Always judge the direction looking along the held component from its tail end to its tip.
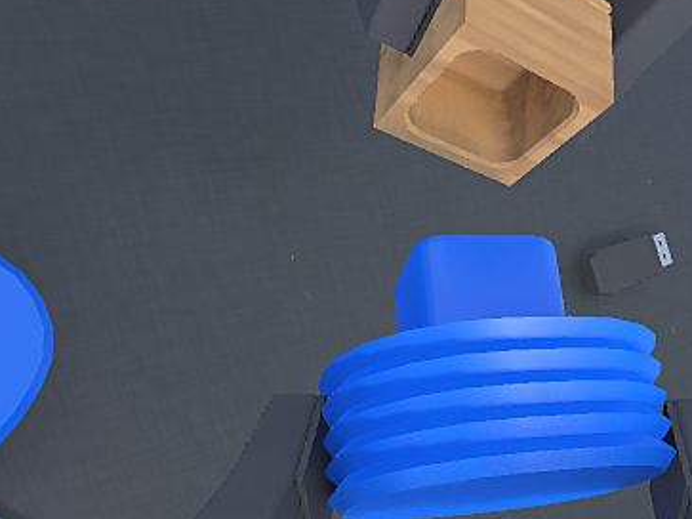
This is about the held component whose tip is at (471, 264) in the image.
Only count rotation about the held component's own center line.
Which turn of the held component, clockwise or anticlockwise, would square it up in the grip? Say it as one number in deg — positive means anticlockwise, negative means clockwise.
+17
